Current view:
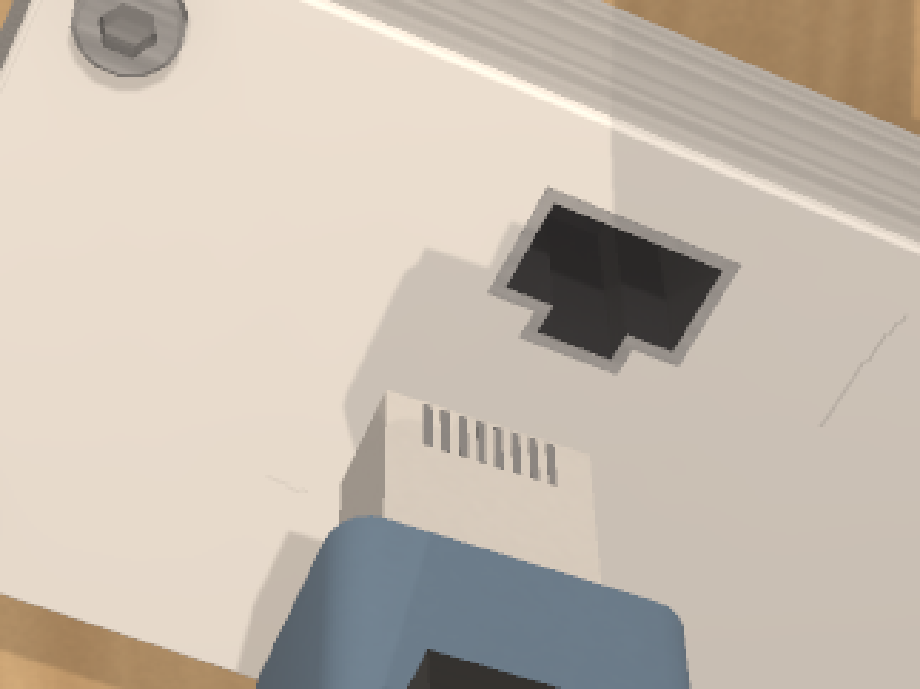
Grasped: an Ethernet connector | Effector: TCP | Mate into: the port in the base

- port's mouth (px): [614, 278]
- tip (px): [465, 466]
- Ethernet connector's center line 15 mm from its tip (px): [469, 653]
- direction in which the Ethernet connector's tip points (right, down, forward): [-0.05, -0.52, 0.85]
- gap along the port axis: 26.2 mm
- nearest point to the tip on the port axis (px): [643, 540]

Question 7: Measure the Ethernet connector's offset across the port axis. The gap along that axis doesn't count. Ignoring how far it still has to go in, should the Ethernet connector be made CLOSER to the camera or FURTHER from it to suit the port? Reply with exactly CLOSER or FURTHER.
FURTHER

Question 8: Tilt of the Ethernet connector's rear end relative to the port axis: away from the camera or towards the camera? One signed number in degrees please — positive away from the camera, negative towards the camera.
0

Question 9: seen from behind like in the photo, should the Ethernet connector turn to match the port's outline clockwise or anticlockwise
clockwise

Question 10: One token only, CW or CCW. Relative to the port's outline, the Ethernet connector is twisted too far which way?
CCW

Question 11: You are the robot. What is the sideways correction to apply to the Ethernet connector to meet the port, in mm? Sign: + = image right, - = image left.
+9.3 mm

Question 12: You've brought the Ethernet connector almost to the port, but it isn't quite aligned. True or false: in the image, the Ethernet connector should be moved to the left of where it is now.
False
